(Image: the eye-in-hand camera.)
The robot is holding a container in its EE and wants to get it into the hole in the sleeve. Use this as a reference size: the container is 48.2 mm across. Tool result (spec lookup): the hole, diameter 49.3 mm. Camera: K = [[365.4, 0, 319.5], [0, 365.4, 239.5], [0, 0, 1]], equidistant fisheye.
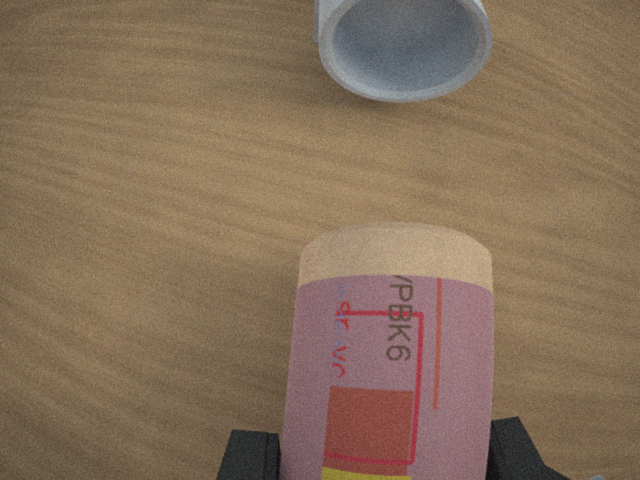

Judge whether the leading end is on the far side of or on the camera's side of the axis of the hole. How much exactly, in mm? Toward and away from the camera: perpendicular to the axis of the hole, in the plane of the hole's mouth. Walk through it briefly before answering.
Leading end at [395, 256], hole at [407, 50]
Gap along the axis ≈ 67.4 mm
Pushed straight in, it lands at [380, 58]
Its miss has a component of 5.0 px away from the camera
Scale that way ≈ 2.06 px/mm
Offset = 5.0 / 2.06 = 2.4 mm
So: far side, 2.4 mm

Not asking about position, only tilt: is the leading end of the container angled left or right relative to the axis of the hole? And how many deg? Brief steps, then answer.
Leading end at [395, 256]
50 mm back along its center line: [384, 456]
If it were straight, that would be at [396, 452]
The difference has a component of 10.8 px left
At about 4.13 px/mm, that's 10.8 / 4.13 = 2.6 mm
Its tail end leans asin(2.6 / 50) = 3° that way, so its leading end points right
So: right, 3°

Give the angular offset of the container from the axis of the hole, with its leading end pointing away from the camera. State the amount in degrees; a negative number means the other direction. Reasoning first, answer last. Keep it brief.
If it were straight, the container would be seen about 77° from end-on
It's seen about 72° from end-on
Its tail end leans 77 - 72 = 5° towards the camera, so its leading end points away from the camera
So: 5

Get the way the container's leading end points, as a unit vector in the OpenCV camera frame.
[0.09, -0.94, 0.34]
